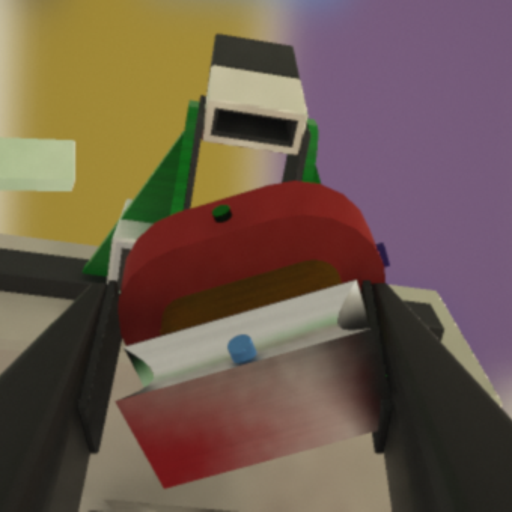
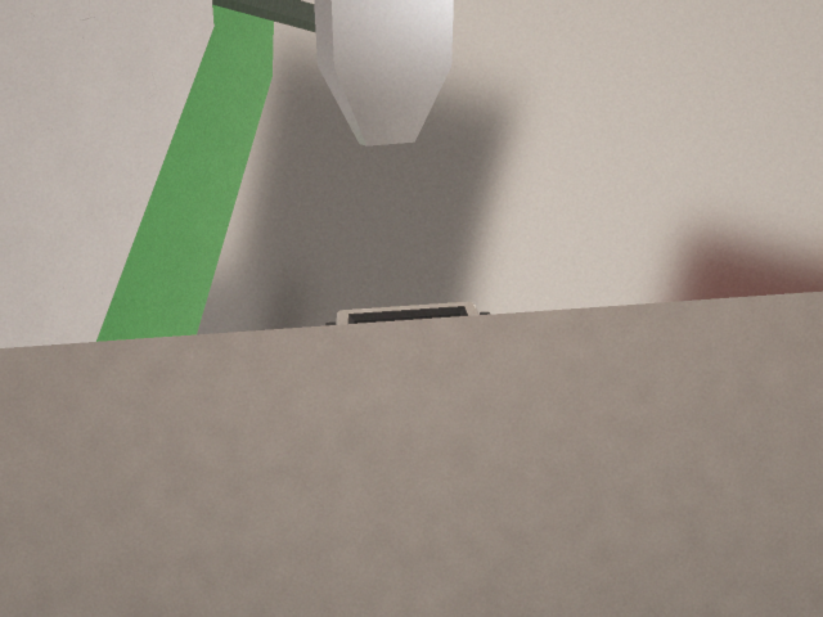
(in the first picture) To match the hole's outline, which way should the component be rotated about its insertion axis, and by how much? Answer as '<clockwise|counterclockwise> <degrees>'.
clockwise 27
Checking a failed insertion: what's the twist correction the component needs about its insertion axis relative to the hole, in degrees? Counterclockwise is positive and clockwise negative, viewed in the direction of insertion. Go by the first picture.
-27°
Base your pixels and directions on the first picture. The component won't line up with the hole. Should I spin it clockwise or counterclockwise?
Spin it 27° clockwise.
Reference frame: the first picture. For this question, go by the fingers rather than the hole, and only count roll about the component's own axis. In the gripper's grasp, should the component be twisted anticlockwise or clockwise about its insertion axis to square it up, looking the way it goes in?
Clockwise
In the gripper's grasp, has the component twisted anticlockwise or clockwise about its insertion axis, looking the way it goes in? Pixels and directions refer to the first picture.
Anticlockwise
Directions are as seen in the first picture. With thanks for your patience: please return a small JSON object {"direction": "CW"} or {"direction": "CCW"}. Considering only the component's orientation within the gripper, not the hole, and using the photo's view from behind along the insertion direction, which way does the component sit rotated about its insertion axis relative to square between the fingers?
{"direction": "CCW"}
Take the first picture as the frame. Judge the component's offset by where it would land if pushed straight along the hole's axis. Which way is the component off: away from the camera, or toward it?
away
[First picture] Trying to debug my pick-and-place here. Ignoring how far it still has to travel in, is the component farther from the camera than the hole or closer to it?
Farther
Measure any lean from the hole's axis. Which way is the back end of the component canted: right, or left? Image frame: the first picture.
It's canted right.
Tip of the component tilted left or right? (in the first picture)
Left
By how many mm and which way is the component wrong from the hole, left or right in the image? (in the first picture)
2.7 mm left
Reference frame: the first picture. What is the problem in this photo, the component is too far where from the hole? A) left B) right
A
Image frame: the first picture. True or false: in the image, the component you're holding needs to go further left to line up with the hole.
False
